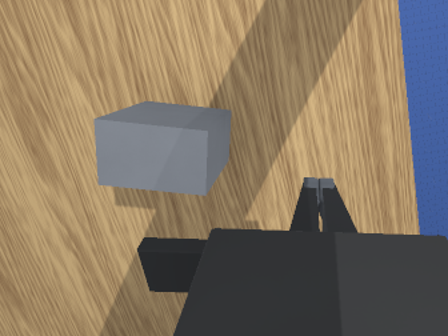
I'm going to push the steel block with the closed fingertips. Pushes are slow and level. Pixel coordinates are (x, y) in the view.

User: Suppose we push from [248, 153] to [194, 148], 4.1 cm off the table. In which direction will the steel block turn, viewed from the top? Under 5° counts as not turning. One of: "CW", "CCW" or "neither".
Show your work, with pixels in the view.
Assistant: In the view, it goes mostly left.
The center of mass is at [172, 143].
The push's line passes through the center of mass.
Pushing left, through the center of mass, slides it with almost no turn.
Answer: neither
